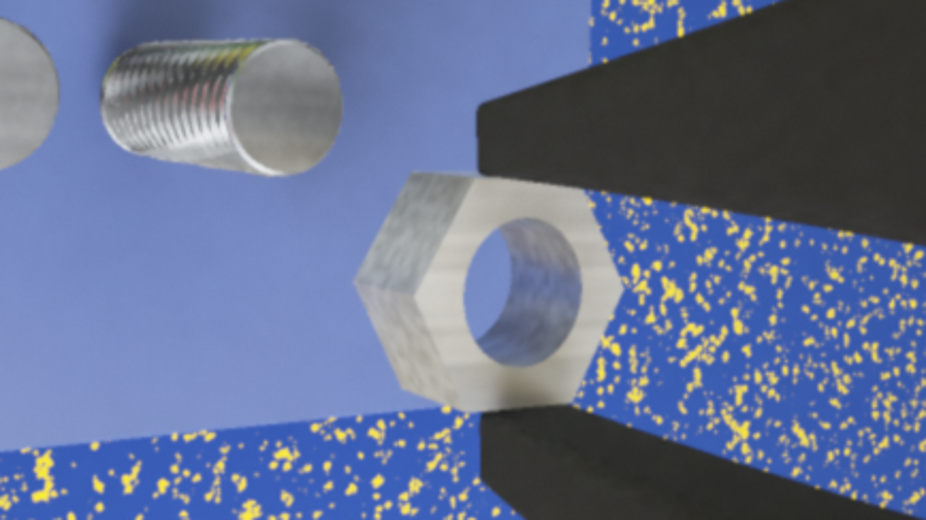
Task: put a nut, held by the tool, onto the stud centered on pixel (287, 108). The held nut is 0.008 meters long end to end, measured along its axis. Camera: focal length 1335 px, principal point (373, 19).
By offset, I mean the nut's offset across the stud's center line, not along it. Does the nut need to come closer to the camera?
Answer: Yes.
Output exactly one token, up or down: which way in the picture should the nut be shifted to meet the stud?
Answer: up
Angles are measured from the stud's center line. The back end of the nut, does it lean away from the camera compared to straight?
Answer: No
